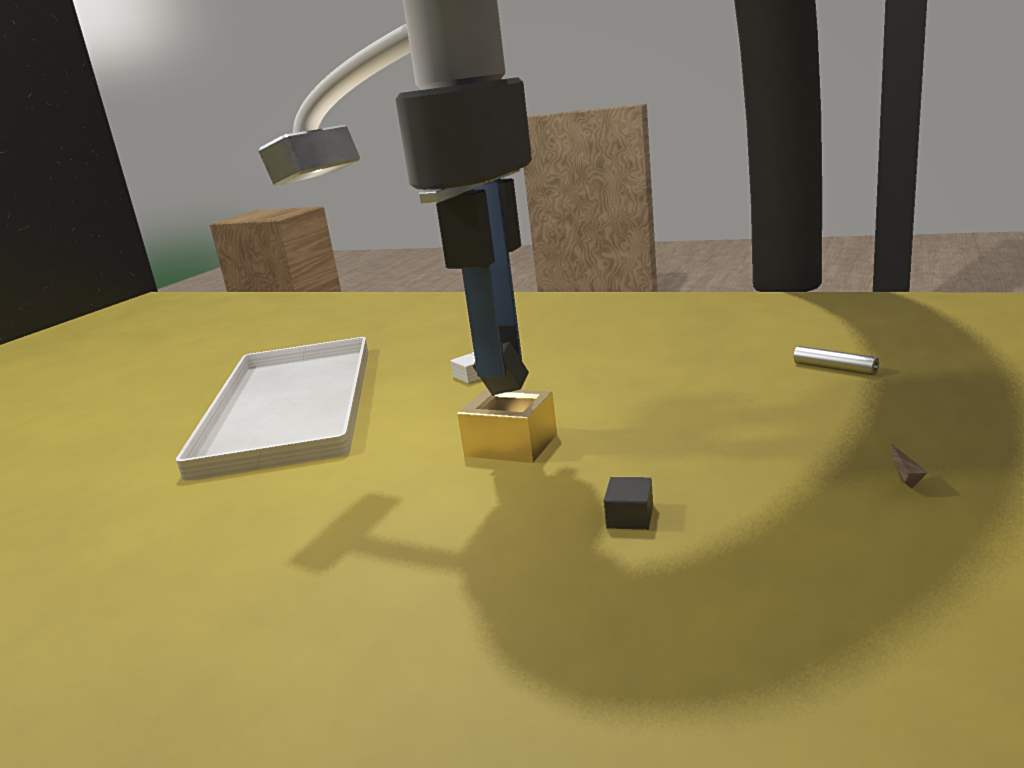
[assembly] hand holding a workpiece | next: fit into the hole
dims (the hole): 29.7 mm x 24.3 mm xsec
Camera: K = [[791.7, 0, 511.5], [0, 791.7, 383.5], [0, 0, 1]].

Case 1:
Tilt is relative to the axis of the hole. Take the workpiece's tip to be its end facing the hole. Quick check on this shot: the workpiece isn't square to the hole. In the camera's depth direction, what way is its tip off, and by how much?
Away from the camera, 9°
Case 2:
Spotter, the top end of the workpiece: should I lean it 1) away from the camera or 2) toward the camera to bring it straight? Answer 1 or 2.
1
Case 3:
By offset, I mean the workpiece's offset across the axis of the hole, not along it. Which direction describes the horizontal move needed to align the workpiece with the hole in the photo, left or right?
Left
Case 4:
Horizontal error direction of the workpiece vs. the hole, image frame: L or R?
R
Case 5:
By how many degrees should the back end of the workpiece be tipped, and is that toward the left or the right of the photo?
23°, toward the right.
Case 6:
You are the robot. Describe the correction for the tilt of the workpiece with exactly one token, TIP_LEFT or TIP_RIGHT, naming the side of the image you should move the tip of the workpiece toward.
TIP_LEFT
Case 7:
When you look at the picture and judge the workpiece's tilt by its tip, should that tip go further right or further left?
The tip should go further left.
